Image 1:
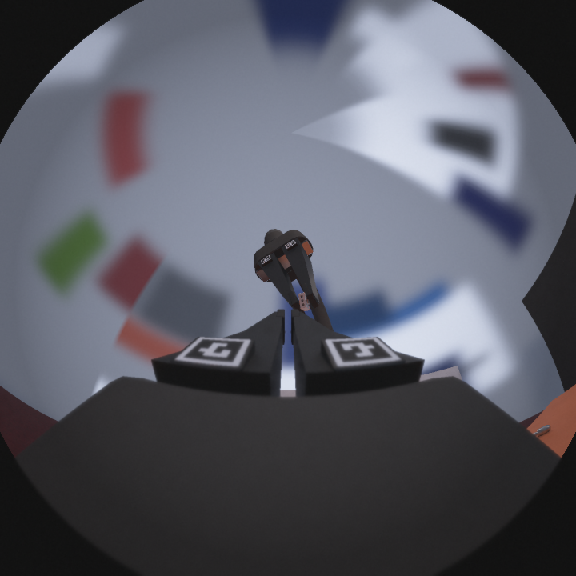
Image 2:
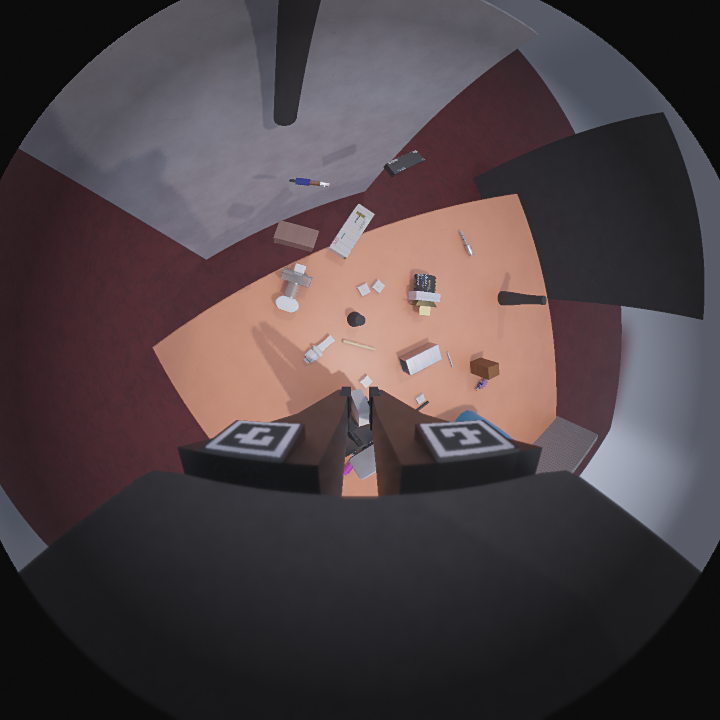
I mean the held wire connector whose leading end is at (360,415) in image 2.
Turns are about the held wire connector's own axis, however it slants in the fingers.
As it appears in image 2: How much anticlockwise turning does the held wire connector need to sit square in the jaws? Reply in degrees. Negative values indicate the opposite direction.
-20
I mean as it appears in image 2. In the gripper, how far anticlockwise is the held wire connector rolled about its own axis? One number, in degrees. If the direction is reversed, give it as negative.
20
